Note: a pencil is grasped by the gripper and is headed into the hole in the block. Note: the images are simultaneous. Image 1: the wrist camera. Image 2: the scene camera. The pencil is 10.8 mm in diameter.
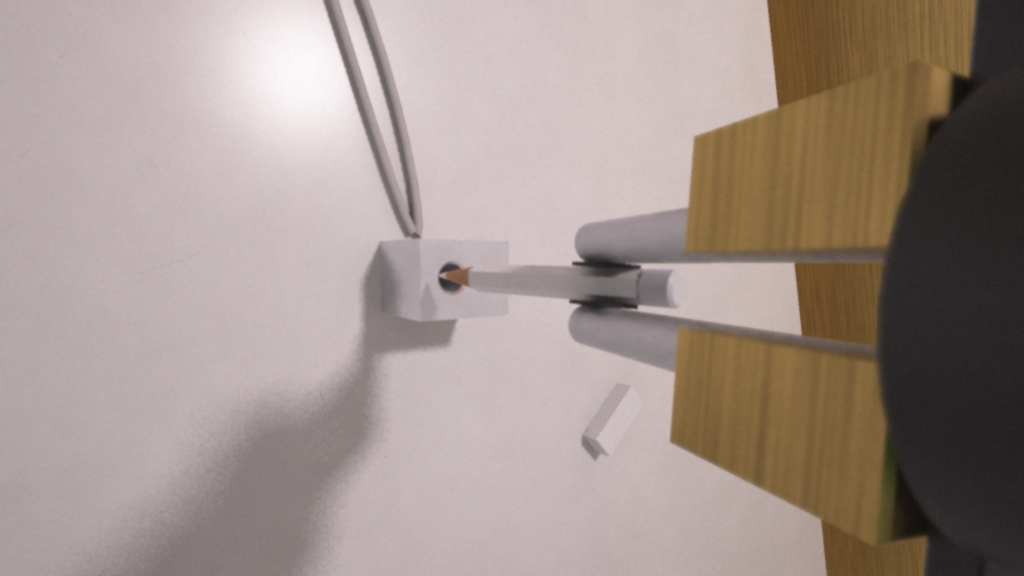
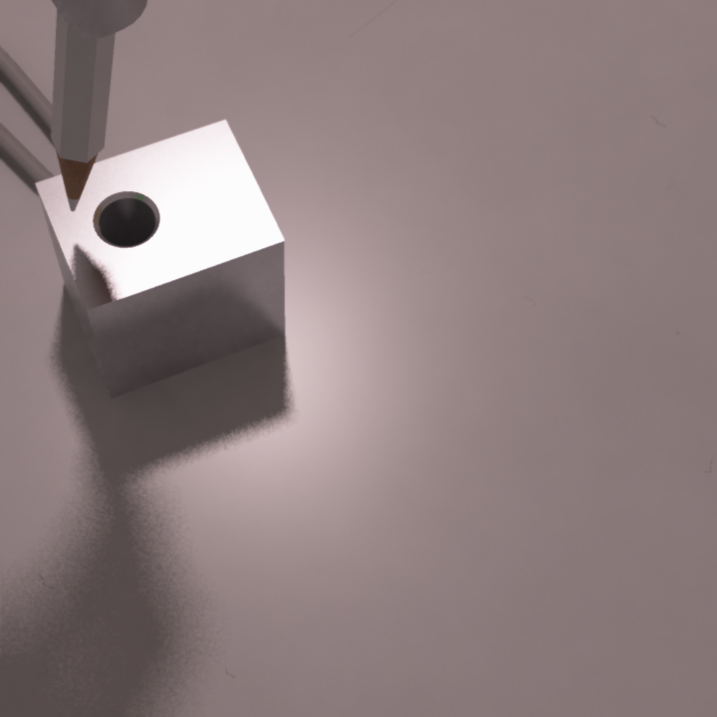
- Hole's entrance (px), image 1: (452,277)
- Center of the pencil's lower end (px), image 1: (439,275)
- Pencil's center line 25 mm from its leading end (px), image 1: (480,277)
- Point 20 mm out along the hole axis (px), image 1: (476,279)
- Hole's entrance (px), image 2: (126,219)
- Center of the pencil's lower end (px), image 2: (72,209)
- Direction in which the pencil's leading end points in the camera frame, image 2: [-0.21, 0.50, 0.84]
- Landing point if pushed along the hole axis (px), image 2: (77,229)
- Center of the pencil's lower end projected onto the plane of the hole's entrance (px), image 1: (430,274)

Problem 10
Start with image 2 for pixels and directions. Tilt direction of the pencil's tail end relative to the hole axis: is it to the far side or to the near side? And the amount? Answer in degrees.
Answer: 1.2 deg to the far side

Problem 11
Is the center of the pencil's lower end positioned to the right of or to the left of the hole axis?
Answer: Left

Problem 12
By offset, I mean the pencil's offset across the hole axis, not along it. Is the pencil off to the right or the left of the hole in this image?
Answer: The left

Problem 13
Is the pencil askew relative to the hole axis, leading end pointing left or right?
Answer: Left

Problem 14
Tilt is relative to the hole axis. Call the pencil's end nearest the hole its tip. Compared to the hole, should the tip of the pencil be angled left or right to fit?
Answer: Right.
